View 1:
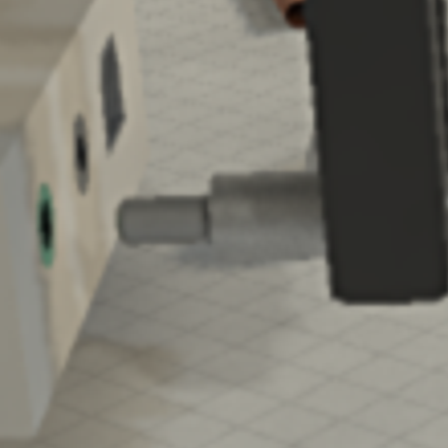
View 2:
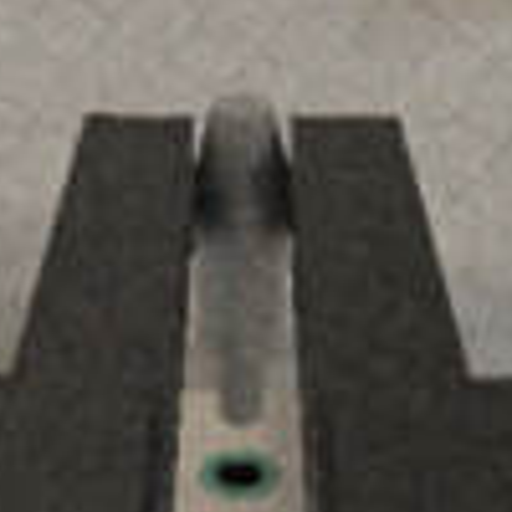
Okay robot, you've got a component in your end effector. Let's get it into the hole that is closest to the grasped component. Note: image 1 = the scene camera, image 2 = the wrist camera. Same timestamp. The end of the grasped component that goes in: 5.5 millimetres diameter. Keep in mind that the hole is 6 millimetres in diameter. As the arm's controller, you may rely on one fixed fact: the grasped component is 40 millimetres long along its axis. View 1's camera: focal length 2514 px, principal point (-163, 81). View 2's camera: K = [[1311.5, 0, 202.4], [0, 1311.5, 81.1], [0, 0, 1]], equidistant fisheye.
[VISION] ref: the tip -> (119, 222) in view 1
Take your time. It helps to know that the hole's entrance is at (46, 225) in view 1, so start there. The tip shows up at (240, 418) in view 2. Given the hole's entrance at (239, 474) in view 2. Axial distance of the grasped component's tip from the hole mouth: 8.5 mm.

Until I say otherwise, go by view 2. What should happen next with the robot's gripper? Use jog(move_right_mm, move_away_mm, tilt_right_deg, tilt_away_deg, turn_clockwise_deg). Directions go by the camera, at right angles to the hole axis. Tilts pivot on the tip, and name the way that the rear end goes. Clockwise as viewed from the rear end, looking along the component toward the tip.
jog(0.0, 0.0, 0, 0, 0)
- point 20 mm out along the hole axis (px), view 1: (219, 218)
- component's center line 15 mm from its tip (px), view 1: (251, 216)
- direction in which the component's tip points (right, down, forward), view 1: [-0.96, 0.05, 0.29]
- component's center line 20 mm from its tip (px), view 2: (241, 270)
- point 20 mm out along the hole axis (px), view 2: (240, 335)
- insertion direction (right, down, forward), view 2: [0.01, 0.93, 0.36]
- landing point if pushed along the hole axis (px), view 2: (239, 475)
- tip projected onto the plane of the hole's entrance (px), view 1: (46, 224)
